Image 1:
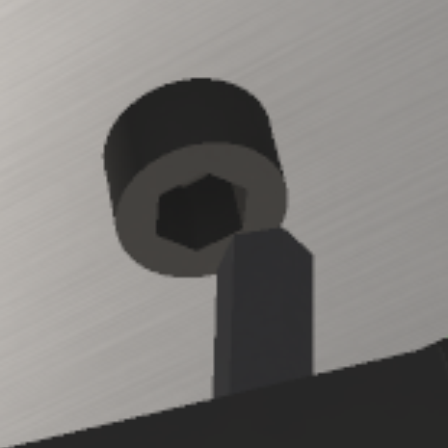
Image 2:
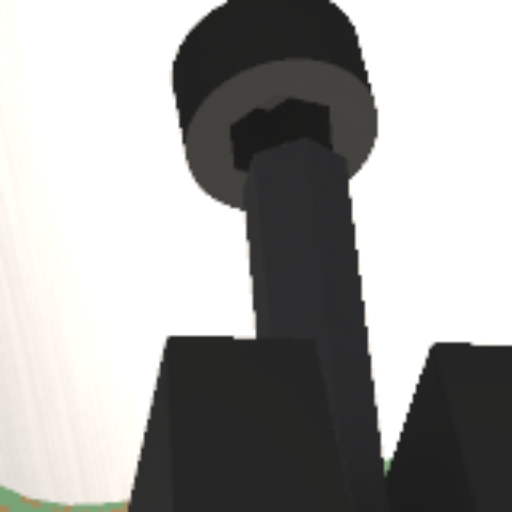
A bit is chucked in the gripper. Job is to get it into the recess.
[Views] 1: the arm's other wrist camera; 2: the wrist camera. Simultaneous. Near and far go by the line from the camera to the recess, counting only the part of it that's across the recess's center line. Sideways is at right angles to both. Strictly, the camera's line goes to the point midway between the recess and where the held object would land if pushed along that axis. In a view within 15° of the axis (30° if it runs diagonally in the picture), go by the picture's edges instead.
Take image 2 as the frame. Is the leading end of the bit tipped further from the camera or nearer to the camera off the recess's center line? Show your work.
Leading end at (293, 169)
10 mm back along its center line: (309, 316)
If it were straight, that would be at (321, 294)
The difference has a component of 20.1 px further from the camera
At about 14.77 px/mm, that's 20.1 / 14.77 = 1.4 mm
Its rear end leans asin(1.4 / 10) = 8° that way, so its leading end points nearer to the camera
Answer: Nearer

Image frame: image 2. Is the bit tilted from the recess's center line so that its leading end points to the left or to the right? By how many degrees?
Right, 5°

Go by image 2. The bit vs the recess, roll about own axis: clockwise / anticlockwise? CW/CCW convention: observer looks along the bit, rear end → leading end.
Clockwise

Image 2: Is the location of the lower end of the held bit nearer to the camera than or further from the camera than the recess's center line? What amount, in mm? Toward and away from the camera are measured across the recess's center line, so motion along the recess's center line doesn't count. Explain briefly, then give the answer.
Image 2: leading end at (293, 169), recess at (281, 138)
Image 1: leading end at (264, 258), recess at (201, 212)
Let g be the gap along the axis, d the offset away from image 2's camera, and s the offset to the right in image 2
s ≈ 0.3 mm
In image 2 it looks 1.8 mm out along the axis: 0.62 g + 0.78 d = 1.8
In image 1 it looks 3.0 mm across the axis (right is positive): -0.93 d + 0.37 s = 3.0
Solving: g = 6.8 mm, d = -3.1 mm
Answer: Nearer, 3.1 mm
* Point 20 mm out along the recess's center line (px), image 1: (249, 434)
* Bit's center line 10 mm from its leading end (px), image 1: (262, 373)
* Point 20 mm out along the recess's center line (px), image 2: (335, 384)
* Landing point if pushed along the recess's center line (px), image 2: (276, 93)
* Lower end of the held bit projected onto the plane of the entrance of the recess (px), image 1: (247, 188)
